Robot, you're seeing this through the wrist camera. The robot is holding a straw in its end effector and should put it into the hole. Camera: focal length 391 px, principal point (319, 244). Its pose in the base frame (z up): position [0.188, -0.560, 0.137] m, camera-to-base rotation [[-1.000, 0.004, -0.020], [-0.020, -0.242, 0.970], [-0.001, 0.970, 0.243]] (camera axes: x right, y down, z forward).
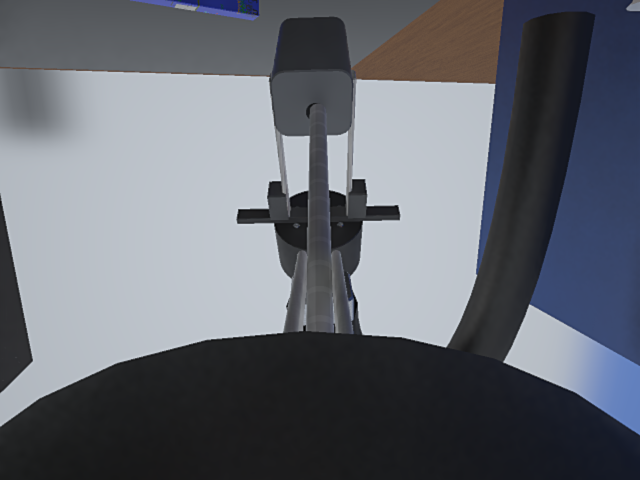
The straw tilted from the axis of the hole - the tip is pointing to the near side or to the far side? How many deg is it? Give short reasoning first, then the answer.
Tip at (317, 111)
50 mm back along its center line: (318, 168)
If it were straight, that would be at (318, 166)
The difference has a component of 1.6 px to the far side
At about 1.79 px/mm, that's 1.6 / 1.79 = 0.9 mm
Its rear end leans asin(0.9 / 50) = 1° that way, so its tip points to the near side
Final answer: Near side, 1°
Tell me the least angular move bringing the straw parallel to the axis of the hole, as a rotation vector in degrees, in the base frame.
[1, 0, 0]
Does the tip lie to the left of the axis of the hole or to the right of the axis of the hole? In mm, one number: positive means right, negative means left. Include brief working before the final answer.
Tip at (317, 111), hole at (315, 112)
Gap along the axis ≈ 0.2 mm
Pushed straight in, it lands at (317, 111)
Its miss has a component of 2.2 px right
Scale that way ≈ 1.83 px/mm
Offset = 2.2 / 1.83 = 1.2 mm
Final answer: 1.2
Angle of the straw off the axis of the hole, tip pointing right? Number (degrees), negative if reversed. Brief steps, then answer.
Tip at (317, 111)
50 mm back along its center line: (318, 168)
If it were straight, that would be at (318, 166)
The difference has a component of 0.2 px right
At about 2.18 px/mm, that's 0.2 / 2.18 = 0.1 mm
Its rear end leans asin(0.1 / 50) = 0° that way
Final answer: 0
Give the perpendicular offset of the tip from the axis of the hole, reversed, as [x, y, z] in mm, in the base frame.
[1.2, 0.4, 0.6]
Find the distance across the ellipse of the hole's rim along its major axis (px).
20 px
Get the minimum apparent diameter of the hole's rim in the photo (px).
18 px
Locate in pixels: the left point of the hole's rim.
(305, 112)
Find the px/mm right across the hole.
1.8
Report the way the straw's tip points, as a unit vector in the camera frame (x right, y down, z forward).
[-0.01, -0.75, 0.66]
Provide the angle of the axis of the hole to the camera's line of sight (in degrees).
29°
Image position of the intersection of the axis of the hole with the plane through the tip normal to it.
(315, 112)
